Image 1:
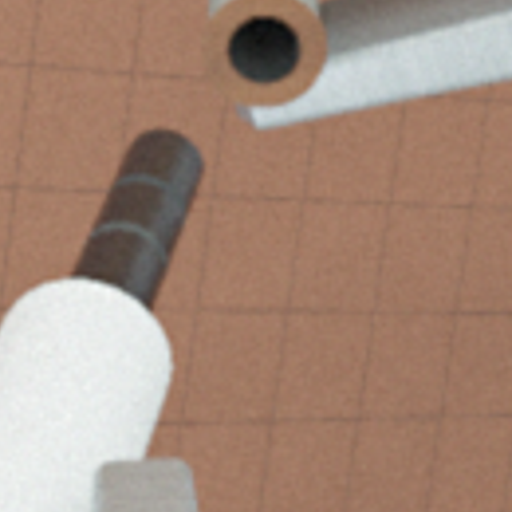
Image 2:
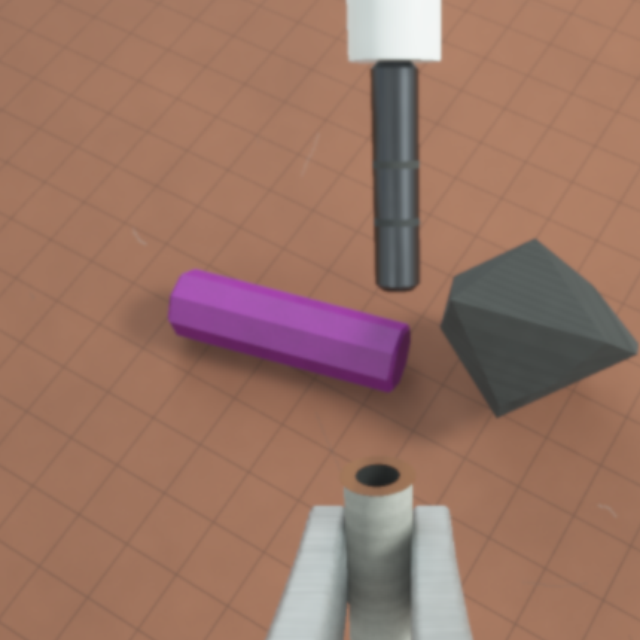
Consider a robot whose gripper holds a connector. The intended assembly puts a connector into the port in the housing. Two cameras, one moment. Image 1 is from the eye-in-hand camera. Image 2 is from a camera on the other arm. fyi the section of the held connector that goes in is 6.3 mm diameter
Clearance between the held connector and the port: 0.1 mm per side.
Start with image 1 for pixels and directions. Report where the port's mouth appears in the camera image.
(264, 49)
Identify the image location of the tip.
(166, 159)
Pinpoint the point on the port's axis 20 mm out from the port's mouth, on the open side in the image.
(266, 138)
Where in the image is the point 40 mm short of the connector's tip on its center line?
(50, 438)
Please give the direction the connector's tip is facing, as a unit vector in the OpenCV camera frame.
[0.20, -0.45, 0.87]
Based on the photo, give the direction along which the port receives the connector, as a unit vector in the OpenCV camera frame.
[0.05, -0.40, 0.92]
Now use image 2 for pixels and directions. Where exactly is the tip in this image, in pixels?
(397, 289)
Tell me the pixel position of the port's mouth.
(377, 475)
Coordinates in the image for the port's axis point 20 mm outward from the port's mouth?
(374, 349)
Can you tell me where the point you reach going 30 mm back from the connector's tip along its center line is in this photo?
(394, 61)
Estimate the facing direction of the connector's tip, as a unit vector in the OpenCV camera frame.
[0.01, 0.96, 0.29]
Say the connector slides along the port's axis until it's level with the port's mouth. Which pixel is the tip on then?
(399, 450)
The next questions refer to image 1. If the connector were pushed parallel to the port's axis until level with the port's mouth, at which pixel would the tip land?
(174, 42)
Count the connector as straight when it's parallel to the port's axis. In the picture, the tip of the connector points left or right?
right
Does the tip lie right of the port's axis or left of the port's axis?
left
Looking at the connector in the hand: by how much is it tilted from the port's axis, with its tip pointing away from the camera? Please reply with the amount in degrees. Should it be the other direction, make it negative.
-3.7
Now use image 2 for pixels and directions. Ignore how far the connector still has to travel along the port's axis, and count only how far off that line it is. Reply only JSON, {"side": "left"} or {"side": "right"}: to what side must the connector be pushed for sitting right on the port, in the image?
{"side": "left"}
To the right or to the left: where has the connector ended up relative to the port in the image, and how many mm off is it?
To the right, 3.3 mm
